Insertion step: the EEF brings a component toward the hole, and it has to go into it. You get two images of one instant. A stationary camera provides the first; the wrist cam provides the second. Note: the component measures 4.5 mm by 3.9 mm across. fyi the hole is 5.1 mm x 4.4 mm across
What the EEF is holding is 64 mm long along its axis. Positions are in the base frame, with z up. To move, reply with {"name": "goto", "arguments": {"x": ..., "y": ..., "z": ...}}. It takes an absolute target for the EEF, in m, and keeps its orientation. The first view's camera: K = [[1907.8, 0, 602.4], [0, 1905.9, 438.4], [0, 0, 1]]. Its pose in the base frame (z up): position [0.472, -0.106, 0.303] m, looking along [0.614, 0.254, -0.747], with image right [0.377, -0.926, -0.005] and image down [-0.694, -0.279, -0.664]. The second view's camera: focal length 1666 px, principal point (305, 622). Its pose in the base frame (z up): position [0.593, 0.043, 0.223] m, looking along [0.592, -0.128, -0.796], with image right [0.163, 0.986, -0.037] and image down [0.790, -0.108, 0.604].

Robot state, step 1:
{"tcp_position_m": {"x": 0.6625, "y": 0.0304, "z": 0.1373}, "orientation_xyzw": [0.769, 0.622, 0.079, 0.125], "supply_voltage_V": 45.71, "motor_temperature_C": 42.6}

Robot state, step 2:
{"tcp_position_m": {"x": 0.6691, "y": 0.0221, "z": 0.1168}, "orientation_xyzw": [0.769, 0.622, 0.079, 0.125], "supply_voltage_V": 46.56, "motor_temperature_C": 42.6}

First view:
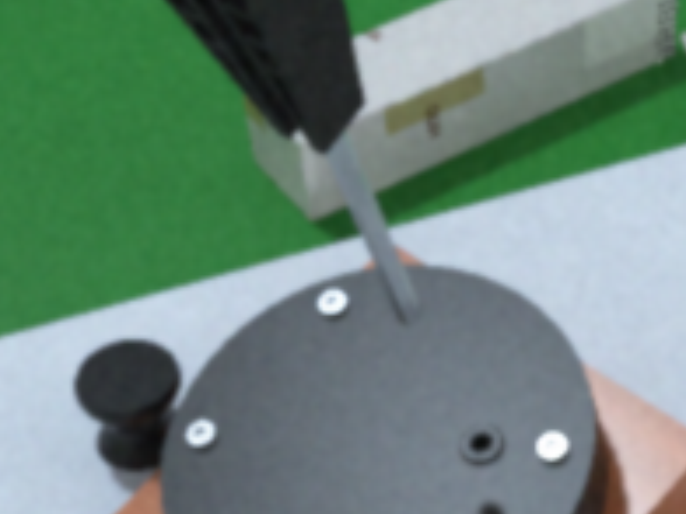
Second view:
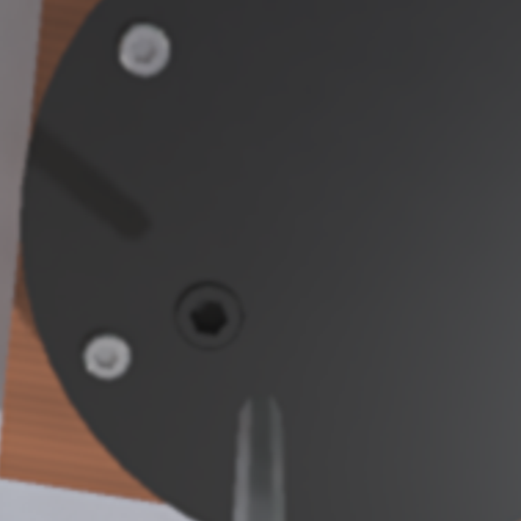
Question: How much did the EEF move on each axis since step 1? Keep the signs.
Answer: {"x": 0.0066, "y": -0.0083, "z": -0.0205}
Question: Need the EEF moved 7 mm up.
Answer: {"name": "goto", "arguments": {"x": 0.6691, "y": 0.0221, "z": 0.1238}}
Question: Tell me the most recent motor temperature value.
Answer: 42.6 C
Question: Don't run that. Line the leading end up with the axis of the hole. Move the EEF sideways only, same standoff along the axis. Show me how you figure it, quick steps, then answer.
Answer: Now at {"x": 0.6691, "y": 0.0221, "z": 0.1168}
Move by {"x": -0.0029, "y": -0.0071, "z": -0.0001}
x: 0.6691 - 0.0029 = 0.6662
y: 0.0221 - 0.0071 = 0.0150
z: 0.1168 - 0.0001 = 0.1167
So: {"name": "goto", "arguments": {"x": 0.6662, "y": 0.0150, "z": 0.1167}}
